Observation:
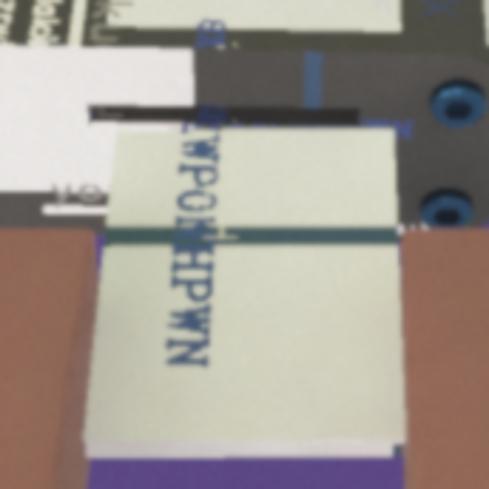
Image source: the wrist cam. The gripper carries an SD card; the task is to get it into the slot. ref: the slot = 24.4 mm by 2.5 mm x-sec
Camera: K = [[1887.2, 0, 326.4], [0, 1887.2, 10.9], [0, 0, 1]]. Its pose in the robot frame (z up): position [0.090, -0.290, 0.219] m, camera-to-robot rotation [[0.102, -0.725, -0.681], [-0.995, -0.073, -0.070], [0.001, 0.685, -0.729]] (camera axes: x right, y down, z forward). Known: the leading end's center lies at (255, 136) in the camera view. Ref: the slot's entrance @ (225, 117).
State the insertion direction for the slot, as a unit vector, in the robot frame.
[0.00, 0.00, -1.00]
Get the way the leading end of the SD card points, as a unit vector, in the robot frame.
[0.00, 0.00, -1.00]
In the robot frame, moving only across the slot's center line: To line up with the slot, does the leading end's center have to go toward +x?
No
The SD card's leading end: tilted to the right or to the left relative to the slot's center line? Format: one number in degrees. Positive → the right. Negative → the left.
0
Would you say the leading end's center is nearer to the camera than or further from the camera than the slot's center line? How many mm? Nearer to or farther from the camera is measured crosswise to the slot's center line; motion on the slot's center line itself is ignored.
4.2 mm nearer
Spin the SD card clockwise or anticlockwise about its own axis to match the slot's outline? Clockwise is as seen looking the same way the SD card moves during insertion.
Clockwise
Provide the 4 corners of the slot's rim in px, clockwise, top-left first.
(89, 105), (359, 110), (358, 129), (91, 124)
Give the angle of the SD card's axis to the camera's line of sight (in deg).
47
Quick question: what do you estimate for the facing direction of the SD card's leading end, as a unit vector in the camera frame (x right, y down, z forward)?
[0.00, -0.69, 0.73]
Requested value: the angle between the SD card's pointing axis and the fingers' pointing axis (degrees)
8
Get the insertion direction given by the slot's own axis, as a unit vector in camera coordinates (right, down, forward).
[0.00, -0.68, 0.73]
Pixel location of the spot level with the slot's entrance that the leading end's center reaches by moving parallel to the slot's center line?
(257, 86)
